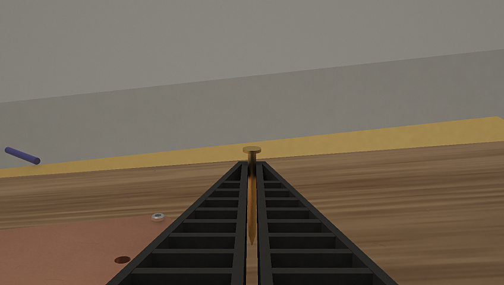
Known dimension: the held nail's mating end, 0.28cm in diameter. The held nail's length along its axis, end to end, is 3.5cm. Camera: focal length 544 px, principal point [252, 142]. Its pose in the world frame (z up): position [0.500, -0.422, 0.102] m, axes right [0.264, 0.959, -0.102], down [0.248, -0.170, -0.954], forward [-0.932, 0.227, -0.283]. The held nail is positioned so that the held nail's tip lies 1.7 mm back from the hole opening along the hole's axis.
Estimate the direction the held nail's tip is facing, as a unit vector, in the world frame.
[0.00, -0.11, -0.99]
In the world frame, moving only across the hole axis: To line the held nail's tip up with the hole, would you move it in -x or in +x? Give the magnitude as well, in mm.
-x, 3.9 mm
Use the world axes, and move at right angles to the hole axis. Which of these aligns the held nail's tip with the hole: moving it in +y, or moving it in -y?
-y
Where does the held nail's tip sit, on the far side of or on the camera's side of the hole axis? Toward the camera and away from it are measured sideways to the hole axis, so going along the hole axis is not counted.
Far side
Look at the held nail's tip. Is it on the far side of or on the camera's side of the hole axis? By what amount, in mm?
Far side, 2.3 mm
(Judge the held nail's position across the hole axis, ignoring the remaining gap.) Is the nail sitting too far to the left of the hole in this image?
No
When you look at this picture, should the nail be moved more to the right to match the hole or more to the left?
left
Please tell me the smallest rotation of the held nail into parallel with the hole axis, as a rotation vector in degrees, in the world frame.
[0, 0, 0]
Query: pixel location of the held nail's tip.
[251, 245]
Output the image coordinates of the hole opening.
[122, 259]
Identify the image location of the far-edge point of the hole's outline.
[123, 256]
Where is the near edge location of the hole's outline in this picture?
[121, 263]
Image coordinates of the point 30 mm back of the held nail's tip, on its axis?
[251, 162]
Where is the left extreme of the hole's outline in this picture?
[114, 260]
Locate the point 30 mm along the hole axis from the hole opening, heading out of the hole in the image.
[116, 174]
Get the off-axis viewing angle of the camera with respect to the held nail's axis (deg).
64.4°
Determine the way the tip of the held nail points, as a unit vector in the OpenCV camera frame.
[0.00, 0.97, 0.26]
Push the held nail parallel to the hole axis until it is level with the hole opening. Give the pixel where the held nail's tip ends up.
[251, 249]
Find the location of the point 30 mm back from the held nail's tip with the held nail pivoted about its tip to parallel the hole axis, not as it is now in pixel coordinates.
[251, 162]
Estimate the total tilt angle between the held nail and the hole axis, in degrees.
0.0°
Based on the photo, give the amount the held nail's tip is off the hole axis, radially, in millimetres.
44.0 mm
